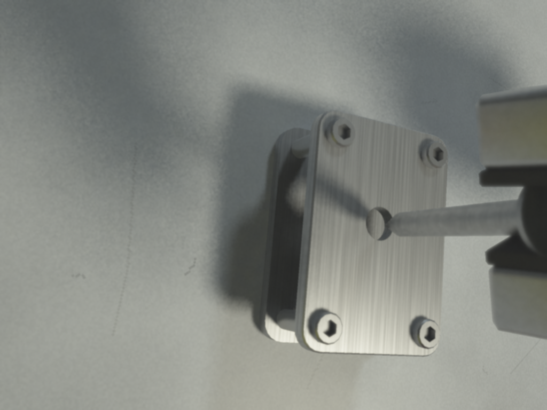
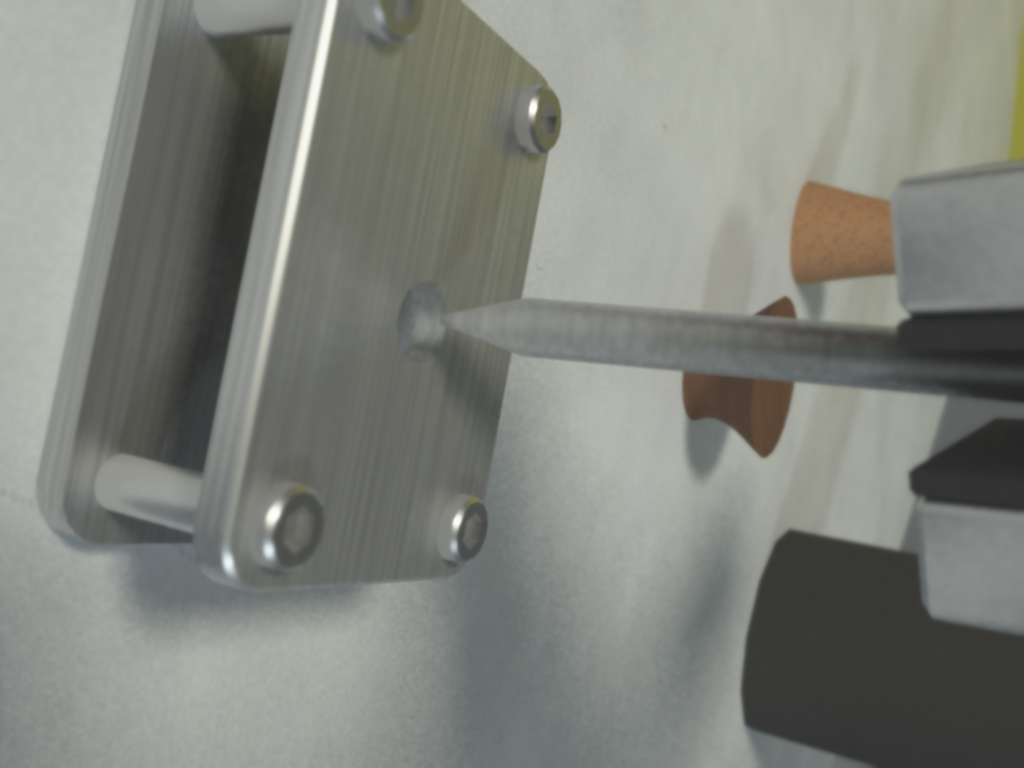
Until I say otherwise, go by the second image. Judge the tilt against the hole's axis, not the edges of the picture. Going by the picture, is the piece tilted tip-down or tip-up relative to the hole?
tip-down

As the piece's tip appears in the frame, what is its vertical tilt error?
Tip tilted down

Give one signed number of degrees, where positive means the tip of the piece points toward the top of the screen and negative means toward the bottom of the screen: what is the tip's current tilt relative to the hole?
-2

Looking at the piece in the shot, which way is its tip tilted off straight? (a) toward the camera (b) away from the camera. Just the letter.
a
